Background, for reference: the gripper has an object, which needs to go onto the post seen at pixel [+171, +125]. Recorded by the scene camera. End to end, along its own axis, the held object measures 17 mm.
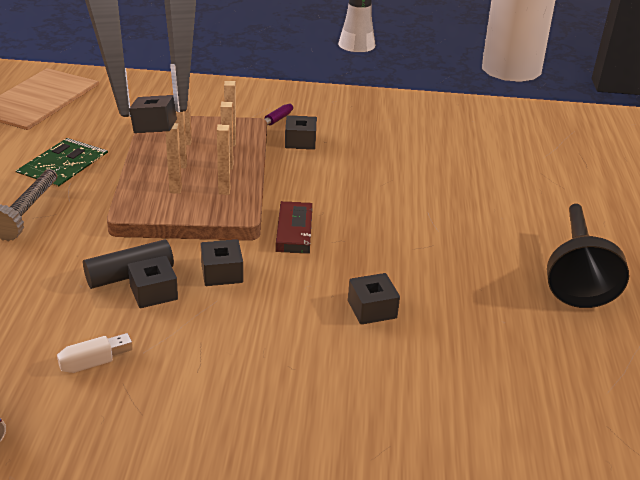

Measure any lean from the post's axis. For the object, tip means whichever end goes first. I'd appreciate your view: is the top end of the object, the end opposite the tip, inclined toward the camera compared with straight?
No
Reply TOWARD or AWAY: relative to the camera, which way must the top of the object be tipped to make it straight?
TOWARD
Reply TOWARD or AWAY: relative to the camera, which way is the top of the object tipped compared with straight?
AWAY
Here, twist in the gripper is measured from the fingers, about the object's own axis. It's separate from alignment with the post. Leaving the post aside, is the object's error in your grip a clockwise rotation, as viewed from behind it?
Yes
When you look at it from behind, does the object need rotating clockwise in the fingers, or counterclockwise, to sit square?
counterclockwise
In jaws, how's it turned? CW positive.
+24.0°
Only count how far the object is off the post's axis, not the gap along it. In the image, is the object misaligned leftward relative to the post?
Yes
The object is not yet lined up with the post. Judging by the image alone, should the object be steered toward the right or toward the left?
Toward the right
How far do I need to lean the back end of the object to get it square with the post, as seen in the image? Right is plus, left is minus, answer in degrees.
5.4°
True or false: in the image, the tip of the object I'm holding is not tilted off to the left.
True
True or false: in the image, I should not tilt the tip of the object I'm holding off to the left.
False
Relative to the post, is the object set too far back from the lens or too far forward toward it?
Too far forward toward the lens, 6 mm.
